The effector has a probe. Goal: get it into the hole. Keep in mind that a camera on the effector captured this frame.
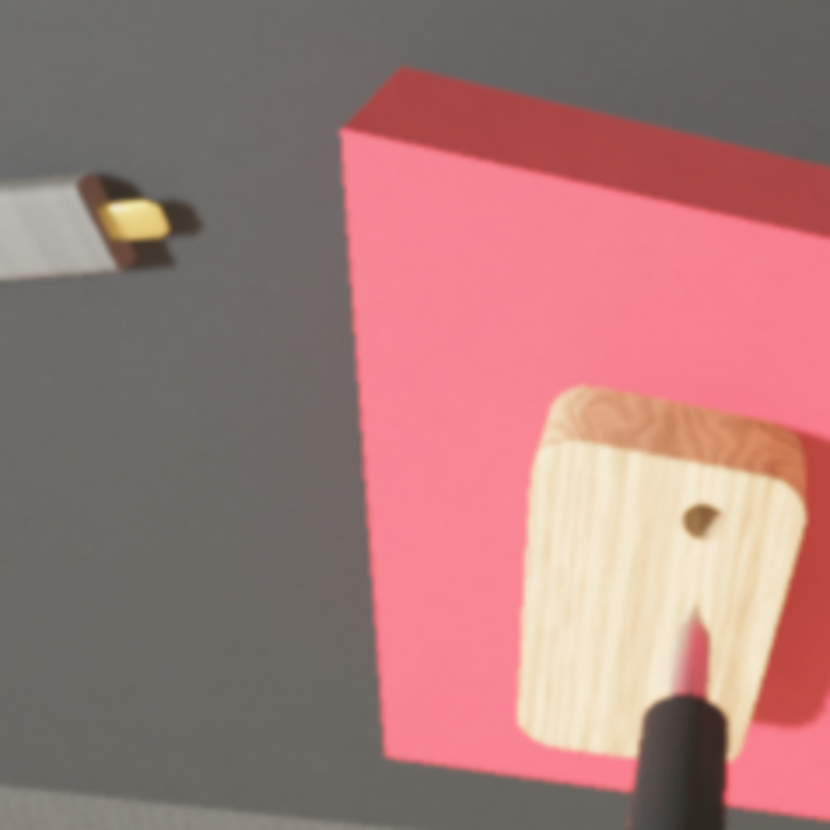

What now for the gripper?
It's lined up and straight, so slide it straight in.
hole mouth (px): (703, 522)
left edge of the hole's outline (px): (681, 519)
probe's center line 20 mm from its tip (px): (687, 703)
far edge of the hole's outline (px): (701, 540)
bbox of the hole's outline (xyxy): [681, 503, 726, 540]
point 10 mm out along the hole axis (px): (700, 560)
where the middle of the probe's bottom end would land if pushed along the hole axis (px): (703, 522)
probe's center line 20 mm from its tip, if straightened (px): (687, 703)
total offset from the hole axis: 0 mm
